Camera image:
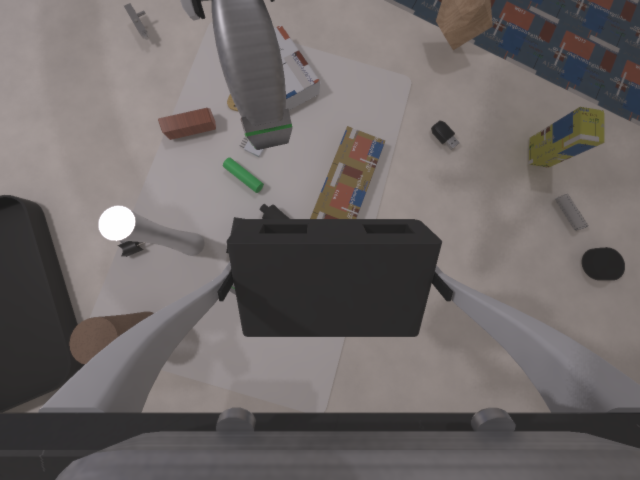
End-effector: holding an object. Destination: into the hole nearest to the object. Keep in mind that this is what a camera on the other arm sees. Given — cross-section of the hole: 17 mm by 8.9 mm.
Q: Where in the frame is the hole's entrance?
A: [284, 228]

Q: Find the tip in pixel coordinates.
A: [271, 146]

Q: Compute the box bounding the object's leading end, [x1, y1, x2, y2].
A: [255, 143, 288, 150]

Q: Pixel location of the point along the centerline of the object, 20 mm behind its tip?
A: [255, 78]

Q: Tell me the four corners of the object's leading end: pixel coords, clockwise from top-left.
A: [255, 149], [285, 143], [288, 143], [257, 150]

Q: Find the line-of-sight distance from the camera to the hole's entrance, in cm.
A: 9.4 cm

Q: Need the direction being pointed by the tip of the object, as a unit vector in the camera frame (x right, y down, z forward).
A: [0.18, 0.88, 0.44]

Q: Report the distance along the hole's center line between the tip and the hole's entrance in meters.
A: 0.0281 m

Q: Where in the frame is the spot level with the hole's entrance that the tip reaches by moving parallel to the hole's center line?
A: [277, 222]

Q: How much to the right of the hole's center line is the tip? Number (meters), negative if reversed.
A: -0.0025

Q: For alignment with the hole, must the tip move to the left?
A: No

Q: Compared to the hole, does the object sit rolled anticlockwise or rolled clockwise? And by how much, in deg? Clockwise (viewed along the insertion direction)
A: 18 degrees anticlockwise

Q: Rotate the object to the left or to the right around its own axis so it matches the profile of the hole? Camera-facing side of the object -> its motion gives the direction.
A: Left

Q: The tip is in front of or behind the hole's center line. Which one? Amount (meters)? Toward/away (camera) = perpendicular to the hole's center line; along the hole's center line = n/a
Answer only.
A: 0.0061 m behind

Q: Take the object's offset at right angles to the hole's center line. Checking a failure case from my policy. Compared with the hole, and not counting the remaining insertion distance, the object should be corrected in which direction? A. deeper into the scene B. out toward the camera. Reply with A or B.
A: B

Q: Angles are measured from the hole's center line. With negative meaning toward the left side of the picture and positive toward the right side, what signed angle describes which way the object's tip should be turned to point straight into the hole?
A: -10°

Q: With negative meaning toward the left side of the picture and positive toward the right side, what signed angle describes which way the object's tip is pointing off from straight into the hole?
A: +10°
